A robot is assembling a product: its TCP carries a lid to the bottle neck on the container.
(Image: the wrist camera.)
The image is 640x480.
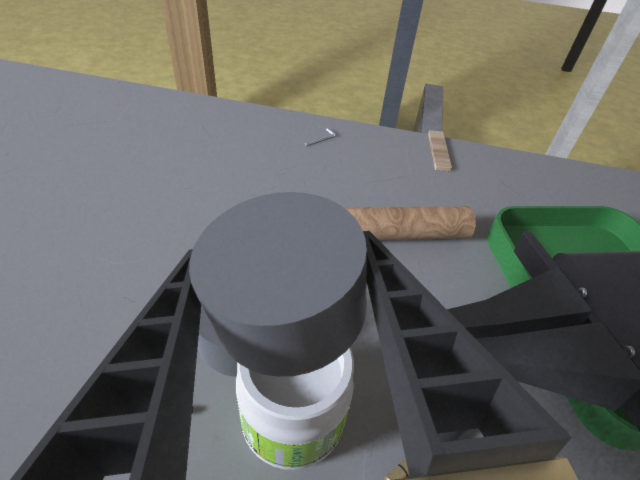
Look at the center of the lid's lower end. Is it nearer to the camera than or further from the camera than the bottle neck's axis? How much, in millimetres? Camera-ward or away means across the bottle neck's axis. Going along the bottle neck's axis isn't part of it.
1.0 mm further
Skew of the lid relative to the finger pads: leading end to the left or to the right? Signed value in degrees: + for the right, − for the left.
3
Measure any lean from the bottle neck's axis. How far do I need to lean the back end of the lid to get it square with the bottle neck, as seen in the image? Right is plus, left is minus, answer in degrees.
9°
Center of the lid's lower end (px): [290, 305]
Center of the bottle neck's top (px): [296, 360]
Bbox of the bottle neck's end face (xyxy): [239, 313, 351, 416]
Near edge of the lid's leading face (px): [287, 377]
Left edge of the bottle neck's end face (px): [240, 358]
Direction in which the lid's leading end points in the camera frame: [0.08, 0.69, 0.72]
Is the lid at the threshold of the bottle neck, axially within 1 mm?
No
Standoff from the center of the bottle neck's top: 38.2 mm
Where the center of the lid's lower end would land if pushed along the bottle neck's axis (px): [289, 357]
